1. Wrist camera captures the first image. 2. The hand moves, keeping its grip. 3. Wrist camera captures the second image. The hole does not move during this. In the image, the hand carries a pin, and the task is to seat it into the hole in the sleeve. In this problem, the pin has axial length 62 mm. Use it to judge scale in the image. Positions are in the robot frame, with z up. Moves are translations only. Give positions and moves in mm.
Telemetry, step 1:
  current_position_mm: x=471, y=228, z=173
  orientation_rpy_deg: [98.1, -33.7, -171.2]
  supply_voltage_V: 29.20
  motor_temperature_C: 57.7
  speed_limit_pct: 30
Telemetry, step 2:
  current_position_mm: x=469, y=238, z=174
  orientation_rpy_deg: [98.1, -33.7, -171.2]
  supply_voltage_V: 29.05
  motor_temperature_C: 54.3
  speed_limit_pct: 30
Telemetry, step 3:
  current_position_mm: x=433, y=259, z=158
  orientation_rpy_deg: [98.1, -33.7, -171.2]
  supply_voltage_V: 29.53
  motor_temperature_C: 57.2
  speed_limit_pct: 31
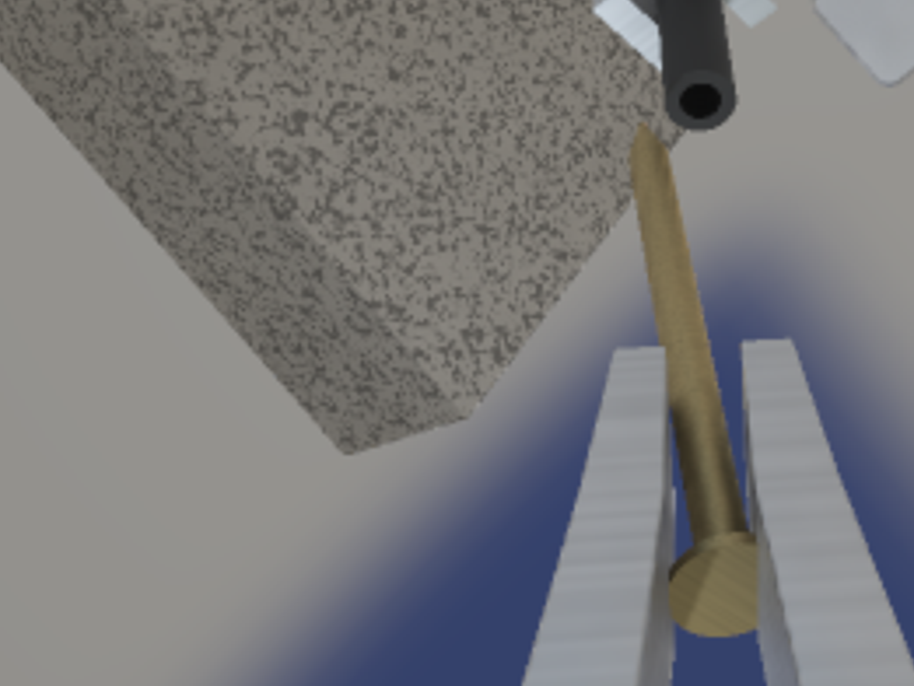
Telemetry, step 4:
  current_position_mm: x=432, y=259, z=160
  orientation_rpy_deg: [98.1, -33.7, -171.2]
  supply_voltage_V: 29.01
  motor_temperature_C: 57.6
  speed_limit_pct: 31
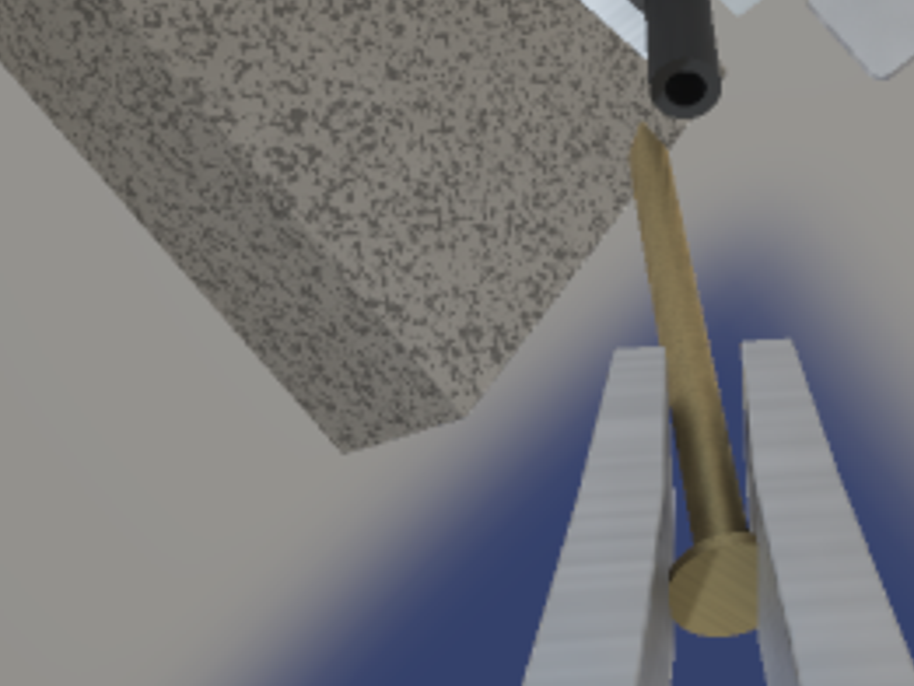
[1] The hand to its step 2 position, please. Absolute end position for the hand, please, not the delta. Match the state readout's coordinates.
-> x=469, y=238, z=174
